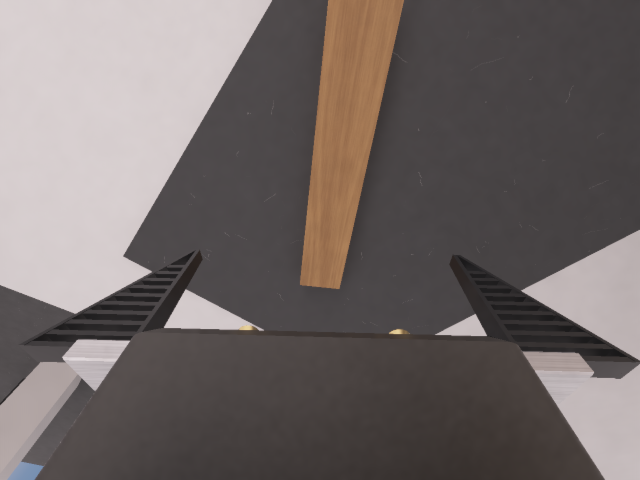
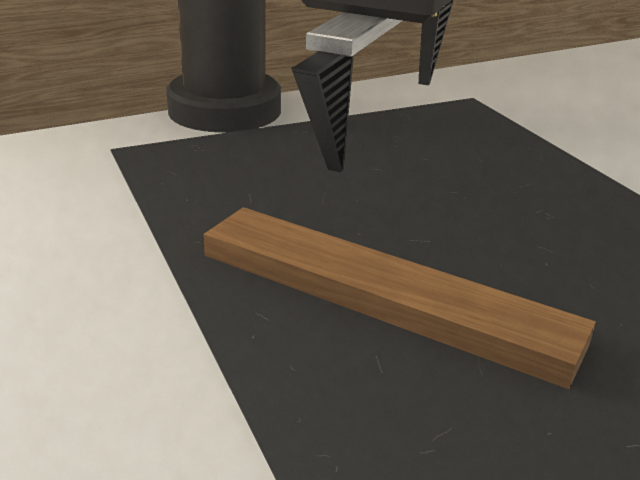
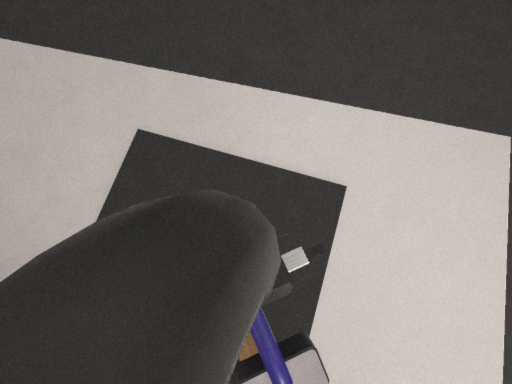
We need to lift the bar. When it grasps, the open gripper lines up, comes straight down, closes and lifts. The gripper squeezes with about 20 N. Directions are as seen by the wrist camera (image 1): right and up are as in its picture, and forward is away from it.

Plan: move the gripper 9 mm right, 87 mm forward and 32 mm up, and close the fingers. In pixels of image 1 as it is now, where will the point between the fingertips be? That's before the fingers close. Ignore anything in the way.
(335, 207)

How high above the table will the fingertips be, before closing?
7 mm

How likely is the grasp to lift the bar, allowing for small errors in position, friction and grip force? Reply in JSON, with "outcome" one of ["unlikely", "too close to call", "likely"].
{"outcome": "likely"}
